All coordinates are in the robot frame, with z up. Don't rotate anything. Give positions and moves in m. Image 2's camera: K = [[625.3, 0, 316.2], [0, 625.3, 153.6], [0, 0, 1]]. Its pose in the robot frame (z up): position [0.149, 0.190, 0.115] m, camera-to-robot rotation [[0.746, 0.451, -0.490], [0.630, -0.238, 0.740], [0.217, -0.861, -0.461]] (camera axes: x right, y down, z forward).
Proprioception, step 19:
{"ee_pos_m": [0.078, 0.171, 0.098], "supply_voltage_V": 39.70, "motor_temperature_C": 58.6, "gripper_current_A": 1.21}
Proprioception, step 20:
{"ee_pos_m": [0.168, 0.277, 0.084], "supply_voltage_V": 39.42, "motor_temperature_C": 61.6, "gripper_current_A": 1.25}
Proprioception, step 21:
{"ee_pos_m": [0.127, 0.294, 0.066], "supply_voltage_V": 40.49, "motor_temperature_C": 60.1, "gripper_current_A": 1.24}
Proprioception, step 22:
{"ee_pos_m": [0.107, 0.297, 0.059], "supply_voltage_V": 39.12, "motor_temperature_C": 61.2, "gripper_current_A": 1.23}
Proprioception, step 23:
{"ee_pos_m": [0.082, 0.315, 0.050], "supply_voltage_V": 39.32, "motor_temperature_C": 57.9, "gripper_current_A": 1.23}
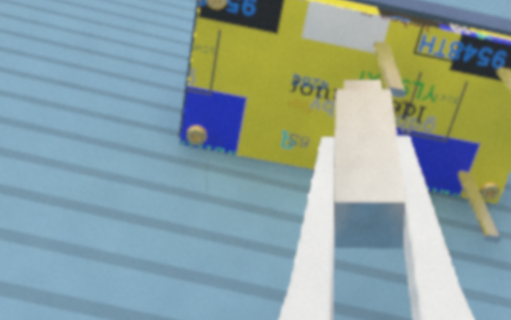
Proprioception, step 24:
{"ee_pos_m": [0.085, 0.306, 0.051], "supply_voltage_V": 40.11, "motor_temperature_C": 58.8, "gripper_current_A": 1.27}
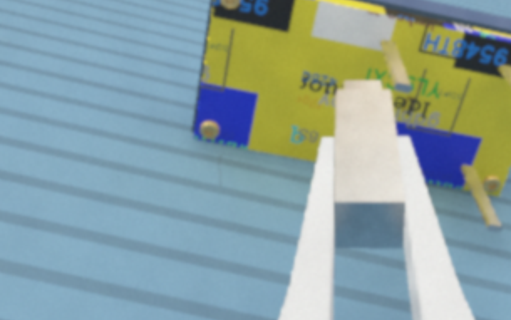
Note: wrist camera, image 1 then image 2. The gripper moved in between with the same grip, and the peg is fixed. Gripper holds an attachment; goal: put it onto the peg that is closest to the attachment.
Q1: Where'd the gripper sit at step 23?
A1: [0.082, 0.315, 0.050]

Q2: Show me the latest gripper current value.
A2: 1.27 A
